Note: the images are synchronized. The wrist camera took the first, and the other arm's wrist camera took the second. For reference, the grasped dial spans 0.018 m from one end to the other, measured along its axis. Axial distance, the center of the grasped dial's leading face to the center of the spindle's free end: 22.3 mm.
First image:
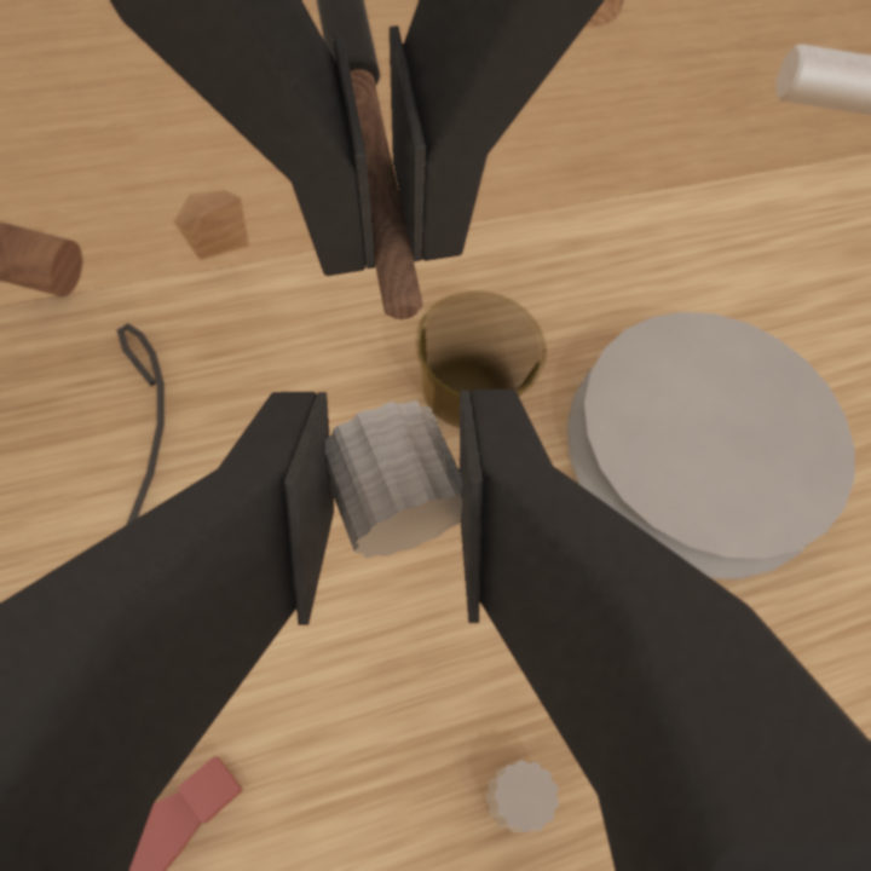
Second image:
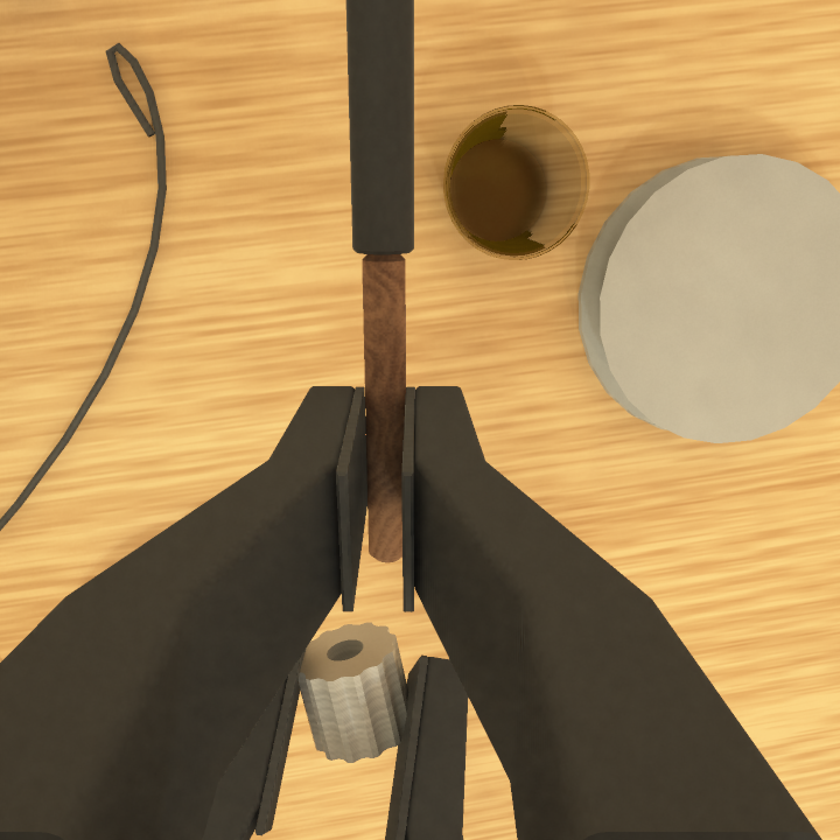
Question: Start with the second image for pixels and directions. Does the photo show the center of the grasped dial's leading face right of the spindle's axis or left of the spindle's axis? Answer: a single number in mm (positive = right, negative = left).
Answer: -8.9
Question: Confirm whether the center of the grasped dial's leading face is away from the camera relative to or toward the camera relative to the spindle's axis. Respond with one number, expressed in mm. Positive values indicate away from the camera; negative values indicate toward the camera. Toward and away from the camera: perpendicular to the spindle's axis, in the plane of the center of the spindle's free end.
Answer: 2.7
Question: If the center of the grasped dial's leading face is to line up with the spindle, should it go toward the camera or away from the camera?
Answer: Toward
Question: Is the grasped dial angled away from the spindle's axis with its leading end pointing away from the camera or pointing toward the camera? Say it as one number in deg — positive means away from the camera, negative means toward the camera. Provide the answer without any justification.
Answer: 5
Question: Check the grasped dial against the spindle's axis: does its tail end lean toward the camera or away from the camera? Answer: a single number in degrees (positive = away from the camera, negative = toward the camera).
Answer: -5
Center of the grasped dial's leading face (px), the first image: (376, 435)
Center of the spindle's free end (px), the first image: (404, 312)
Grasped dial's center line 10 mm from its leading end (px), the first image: (396, 484)
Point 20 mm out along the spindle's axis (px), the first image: (424, 410)
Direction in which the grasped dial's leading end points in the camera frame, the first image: [-0.38, -0.84, 0.40]
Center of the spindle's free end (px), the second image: (388, 556)
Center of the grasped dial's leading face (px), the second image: (345, 650)
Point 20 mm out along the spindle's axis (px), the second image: (389, 645)
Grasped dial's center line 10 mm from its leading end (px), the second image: (355, 692)
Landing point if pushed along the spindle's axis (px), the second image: (341, 551)
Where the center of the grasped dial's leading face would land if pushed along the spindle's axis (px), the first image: (356, 325)
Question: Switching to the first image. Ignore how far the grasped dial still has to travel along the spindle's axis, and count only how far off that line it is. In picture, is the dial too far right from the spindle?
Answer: No
